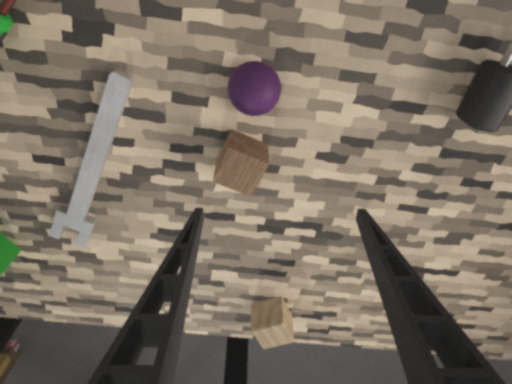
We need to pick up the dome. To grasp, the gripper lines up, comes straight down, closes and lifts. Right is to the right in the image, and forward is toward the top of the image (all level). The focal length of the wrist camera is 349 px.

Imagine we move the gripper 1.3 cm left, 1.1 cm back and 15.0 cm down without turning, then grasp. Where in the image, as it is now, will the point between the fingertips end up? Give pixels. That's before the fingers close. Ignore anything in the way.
(254, 112)

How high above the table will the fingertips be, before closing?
1.4 cm

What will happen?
It slips out as the fingers close.
